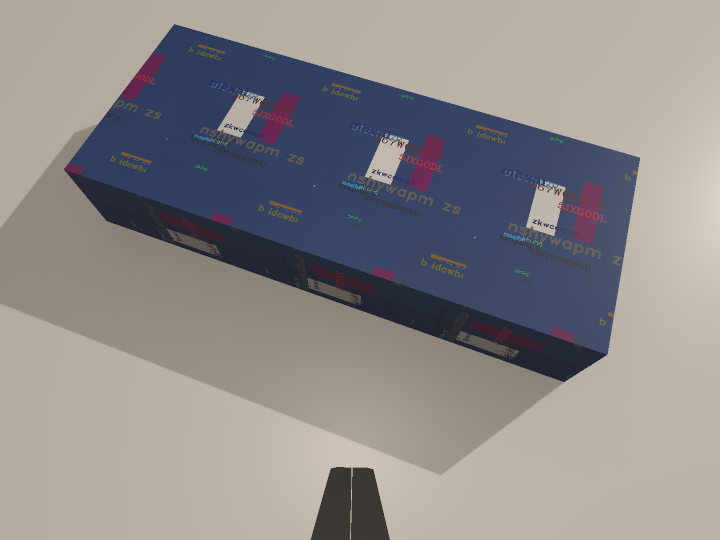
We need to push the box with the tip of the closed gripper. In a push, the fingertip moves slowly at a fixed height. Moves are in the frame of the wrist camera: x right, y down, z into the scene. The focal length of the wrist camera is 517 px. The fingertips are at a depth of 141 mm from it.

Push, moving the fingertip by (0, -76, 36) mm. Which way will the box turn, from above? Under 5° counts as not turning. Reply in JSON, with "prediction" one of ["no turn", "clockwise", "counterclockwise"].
{"prediction": "no turn"}
